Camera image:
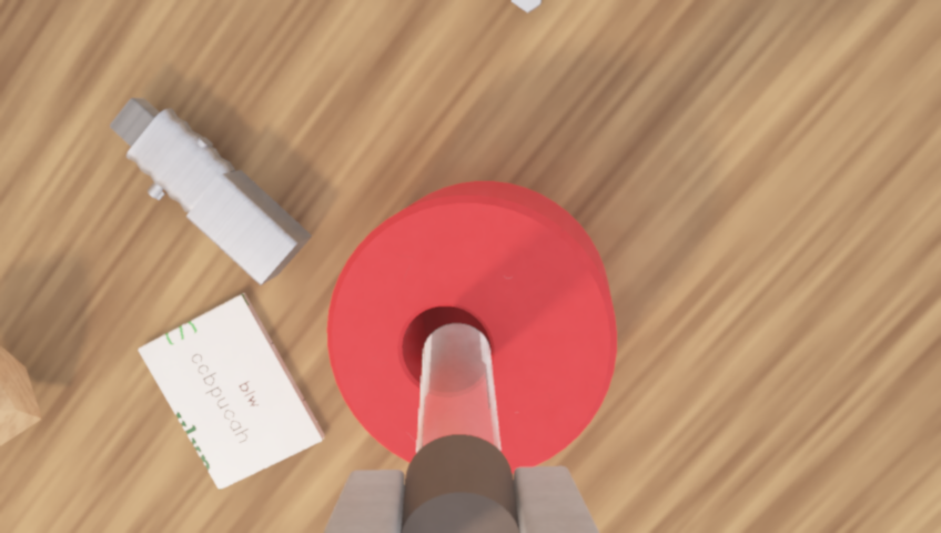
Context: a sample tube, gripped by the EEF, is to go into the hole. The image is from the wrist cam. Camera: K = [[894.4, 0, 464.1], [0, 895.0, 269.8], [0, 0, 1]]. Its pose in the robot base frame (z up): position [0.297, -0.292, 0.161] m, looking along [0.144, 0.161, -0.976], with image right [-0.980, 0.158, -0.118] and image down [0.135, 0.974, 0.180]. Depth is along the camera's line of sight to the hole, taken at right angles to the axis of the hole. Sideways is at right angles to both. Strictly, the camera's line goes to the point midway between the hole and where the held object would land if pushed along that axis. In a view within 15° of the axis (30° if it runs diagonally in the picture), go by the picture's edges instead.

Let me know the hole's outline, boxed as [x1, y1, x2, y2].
[401, 306, 490, 393]

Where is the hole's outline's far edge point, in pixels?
(426, 388)

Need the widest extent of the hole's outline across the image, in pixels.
90

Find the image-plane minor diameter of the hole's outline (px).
86

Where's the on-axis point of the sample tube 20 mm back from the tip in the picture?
(457, 414)

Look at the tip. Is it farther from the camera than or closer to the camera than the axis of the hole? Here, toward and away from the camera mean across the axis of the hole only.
closer

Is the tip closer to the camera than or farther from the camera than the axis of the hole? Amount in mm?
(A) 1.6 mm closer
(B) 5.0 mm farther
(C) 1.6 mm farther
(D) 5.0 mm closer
A

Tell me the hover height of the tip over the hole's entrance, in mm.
3.5

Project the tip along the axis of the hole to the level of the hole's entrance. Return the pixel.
(459, 346)

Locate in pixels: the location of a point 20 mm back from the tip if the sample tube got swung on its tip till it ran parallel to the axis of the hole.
(437, 393)

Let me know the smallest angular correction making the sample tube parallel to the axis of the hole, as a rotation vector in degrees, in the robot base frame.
[9, 6, 0]

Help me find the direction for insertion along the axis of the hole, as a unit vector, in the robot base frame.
[0.00, 0.00, -1.00]

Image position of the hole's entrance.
(445, 350)

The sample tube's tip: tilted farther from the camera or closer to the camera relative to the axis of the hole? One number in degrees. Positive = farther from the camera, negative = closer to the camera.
-4

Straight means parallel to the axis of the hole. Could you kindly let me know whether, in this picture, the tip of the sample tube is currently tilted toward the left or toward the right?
The tip is tilted toward the left.

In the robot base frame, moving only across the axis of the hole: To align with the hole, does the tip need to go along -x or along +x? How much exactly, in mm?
2.3 mm +x

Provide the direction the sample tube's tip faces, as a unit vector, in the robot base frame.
[0.11, -0.16, -0.98]

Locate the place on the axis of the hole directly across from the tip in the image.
(442, 356)

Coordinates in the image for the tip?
(456, 352)

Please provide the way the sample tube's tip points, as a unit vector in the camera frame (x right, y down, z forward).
[-0.02, -0.32, 0.95]
